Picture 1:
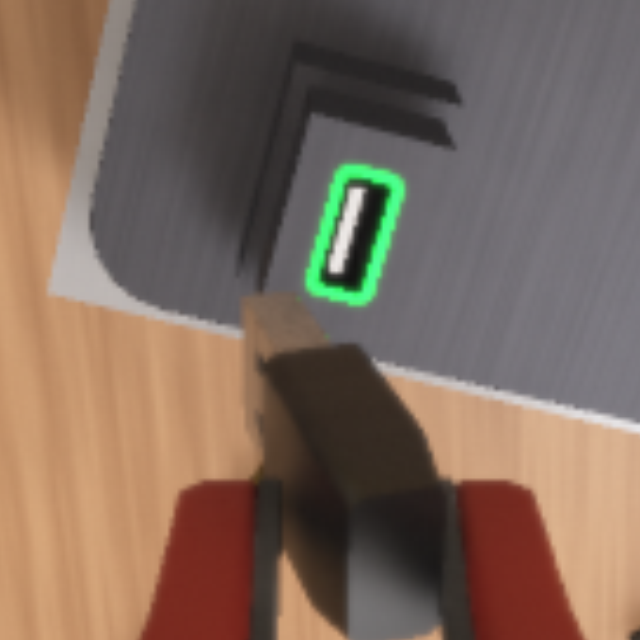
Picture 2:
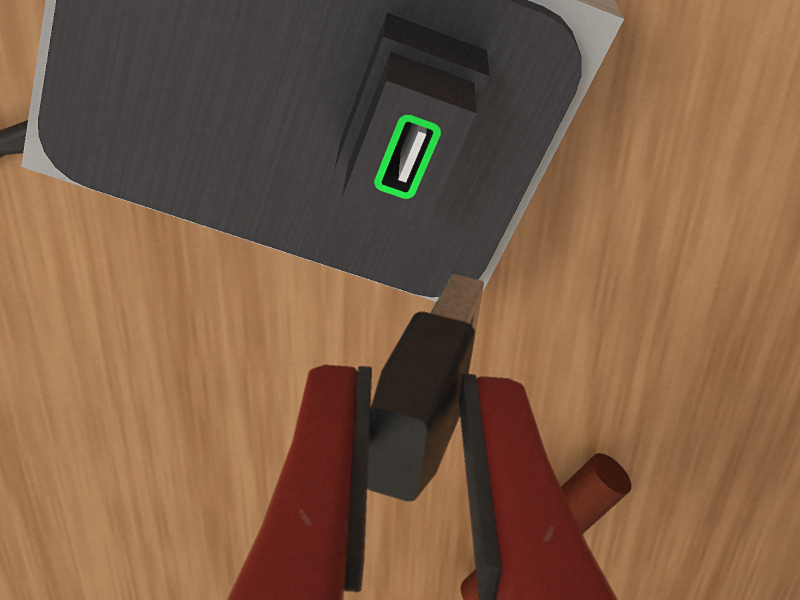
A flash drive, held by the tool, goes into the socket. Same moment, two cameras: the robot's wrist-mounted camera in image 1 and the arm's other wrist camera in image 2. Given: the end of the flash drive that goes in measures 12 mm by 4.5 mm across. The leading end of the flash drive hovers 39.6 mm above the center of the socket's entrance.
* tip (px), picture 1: (269, 360)
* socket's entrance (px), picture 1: (354, 235)
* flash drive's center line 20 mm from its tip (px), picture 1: (345, 484)
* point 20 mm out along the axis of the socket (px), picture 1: (365, 302)
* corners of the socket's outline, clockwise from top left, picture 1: (347, 173), (393, 185), (361, 294), (316, 283)
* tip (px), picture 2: (462, 315)
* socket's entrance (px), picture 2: (406, 157)
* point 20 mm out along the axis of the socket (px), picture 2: (402, 218)
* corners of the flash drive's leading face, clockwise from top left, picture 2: (451, 272), (484, 280), (472, 355), (440, 347)
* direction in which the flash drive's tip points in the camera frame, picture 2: [0.30, -0.47, 0.83]
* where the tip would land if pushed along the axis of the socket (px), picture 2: (457, 176)
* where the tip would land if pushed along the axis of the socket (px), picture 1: (269, 212)
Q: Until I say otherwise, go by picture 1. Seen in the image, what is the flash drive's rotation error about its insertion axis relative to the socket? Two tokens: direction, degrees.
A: anticlockwise 15
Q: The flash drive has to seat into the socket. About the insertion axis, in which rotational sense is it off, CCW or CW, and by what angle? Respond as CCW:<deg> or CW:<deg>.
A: CCW:15
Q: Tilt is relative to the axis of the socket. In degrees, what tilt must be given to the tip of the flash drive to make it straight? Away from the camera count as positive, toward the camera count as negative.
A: +5°
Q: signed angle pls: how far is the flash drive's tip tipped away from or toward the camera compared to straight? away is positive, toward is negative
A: -5°
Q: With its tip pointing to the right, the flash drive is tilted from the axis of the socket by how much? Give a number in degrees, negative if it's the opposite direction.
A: -15
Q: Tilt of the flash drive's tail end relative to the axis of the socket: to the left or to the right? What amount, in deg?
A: 15 degrees right
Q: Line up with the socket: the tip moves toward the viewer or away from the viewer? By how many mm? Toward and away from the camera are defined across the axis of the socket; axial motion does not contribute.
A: 3 mm away
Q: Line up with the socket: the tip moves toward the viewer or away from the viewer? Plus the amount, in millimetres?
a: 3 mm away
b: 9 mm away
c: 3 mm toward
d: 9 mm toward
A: a
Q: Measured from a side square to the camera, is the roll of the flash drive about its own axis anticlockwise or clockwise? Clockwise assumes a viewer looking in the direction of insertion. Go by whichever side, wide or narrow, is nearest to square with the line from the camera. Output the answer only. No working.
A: clockwise
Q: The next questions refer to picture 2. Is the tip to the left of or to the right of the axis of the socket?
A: right
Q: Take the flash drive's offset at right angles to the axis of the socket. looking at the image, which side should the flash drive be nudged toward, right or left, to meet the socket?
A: left
